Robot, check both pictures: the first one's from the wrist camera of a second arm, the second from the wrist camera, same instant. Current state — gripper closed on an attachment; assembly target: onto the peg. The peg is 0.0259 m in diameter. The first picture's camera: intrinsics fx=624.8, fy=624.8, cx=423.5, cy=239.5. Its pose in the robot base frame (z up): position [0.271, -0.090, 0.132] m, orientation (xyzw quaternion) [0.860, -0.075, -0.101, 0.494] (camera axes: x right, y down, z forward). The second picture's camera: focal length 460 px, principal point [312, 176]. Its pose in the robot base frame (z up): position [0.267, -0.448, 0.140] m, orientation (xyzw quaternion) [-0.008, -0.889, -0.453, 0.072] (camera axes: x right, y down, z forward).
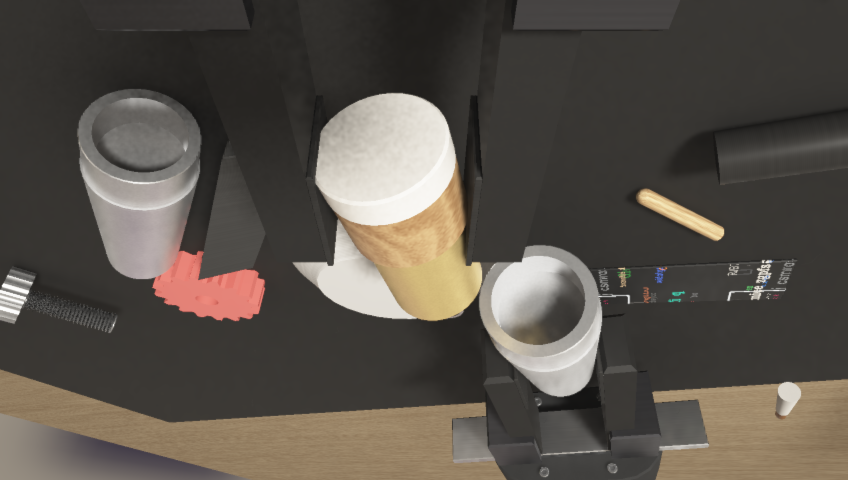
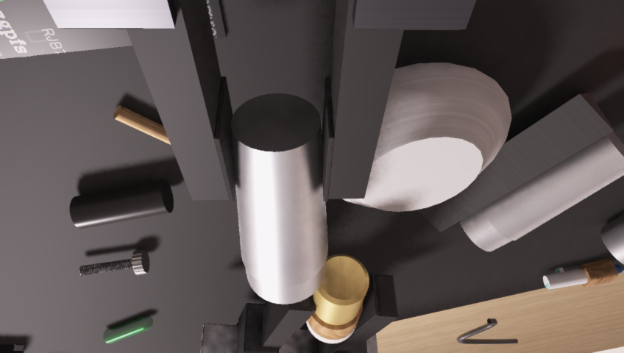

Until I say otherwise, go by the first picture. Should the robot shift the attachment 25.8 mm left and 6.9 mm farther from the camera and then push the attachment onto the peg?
No. Tilt the attachment's rear end 4.2 deg left and 7.5 deg closer to the camera, pivoting on its leading end. Then make that move, and push it straight on.
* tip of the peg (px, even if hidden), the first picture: [437, 281]
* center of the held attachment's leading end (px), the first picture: [537, 299]
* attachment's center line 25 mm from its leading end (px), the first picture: [545, 322]
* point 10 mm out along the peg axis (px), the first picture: [444, 297]
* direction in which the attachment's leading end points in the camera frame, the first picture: [-0.27, -0.39, -0.88]
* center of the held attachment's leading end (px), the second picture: [286, 268]
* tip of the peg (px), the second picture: [342, 277]
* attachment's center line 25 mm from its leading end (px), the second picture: [283, 235]
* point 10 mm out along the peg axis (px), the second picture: [344, 268]
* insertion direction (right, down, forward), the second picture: [-0.05, 0.57, 0.82]
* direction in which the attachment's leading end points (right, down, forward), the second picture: [0.00, 0.68, 0.73]
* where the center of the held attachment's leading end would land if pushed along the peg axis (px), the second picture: [285, 280]
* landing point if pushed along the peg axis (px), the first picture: [533, 275]
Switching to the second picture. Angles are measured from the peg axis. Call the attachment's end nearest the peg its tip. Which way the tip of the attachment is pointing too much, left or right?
It points too much to the right.
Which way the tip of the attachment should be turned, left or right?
It should be turned to the left.
